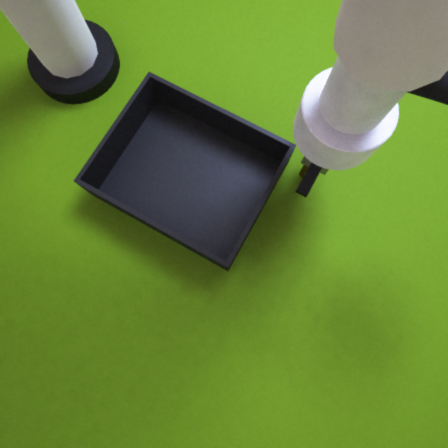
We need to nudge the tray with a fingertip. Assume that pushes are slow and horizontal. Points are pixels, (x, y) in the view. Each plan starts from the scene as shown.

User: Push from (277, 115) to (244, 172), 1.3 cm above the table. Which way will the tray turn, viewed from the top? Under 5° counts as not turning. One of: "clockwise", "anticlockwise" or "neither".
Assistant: clockwise

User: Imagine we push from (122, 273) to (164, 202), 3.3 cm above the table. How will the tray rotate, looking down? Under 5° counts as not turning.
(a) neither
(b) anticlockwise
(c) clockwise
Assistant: a

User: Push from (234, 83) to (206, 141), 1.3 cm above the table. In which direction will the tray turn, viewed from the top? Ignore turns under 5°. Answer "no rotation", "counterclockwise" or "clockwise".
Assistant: no rotation

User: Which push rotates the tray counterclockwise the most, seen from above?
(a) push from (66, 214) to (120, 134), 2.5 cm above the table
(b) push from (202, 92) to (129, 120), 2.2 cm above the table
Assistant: (b)

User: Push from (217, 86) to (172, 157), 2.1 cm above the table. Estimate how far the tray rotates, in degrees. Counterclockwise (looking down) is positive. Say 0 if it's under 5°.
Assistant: 16

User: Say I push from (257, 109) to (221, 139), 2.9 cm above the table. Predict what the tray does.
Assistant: It slides along with almost no turn.

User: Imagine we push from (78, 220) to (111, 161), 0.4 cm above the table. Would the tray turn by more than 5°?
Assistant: Yes.

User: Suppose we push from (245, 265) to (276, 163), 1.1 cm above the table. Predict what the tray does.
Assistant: It slides, and turns counterclockwise by about 10° (seen from above).

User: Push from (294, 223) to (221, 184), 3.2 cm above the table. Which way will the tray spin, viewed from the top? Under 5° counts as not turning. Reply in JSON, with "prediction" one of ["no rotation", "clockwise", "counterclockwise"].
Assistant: {"prediction": "no rotation"}

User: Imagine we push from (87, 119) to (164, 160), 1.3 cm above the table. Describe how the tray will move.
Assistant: It slides along with almost no turn.

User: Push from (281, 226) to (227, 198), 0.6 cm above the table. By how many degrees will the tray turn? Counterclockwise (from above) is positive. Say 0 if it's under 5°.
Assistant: 0
